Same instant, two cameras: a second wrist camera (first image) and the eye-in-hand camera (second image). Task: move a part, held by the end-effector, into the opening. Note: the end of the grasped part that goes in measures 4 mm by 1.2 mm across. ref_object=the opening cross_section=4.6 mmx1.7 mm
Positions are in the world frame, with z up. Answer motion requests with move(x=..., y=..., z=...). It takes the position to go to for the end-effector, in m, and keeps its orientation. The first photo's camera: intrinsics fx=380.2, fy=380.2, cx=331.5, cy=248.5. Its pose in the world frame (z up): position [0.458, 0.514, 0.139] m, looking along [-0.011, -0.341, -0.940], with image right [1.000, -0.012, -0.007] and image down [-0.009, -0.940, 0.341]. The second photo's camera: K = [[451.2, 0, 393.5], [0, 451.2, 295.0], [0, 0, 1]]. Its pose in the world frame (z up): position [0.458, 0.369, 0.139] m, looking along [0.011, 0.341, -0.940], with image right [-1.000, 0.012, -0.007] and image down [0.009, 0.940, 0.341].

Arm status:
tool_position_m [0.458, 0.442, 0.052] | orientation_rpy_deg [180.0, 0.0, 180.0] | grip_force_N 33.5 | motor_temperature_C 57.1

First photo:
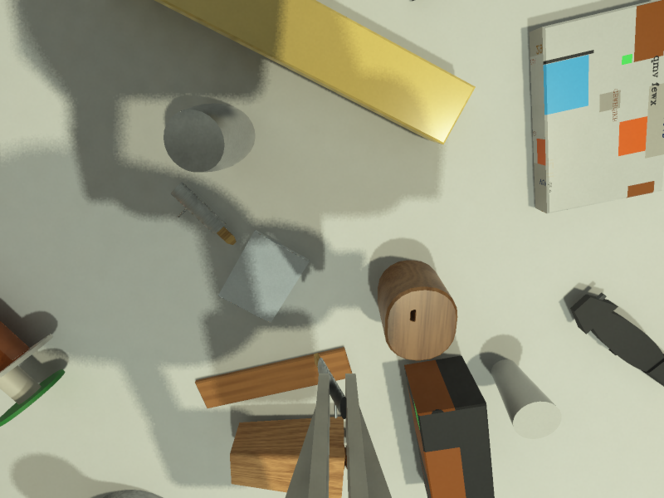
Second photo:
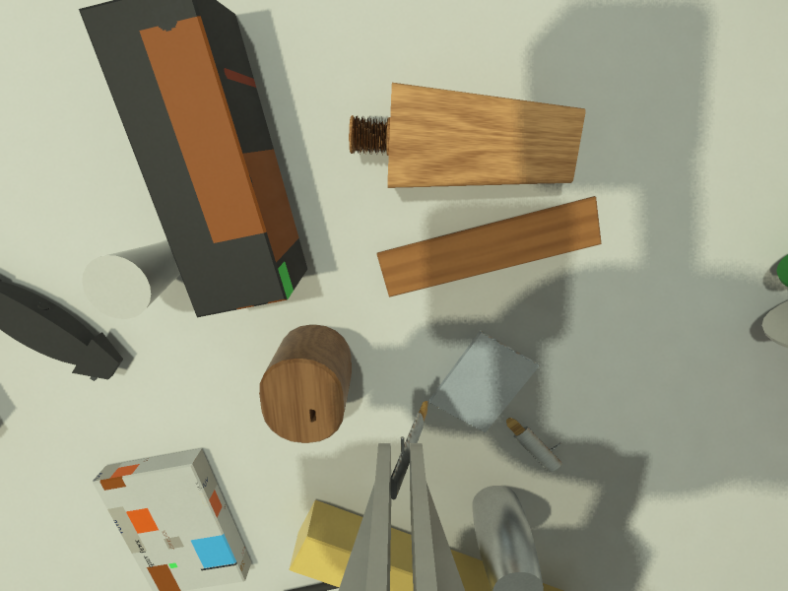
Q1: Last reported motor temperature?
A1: 57.1 C

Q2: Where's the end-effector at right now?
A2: [0.458, 0.442, 0.052]

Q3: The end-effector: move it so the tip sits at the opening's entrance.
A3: move(x=0.491, y=0.452, z=0.043)
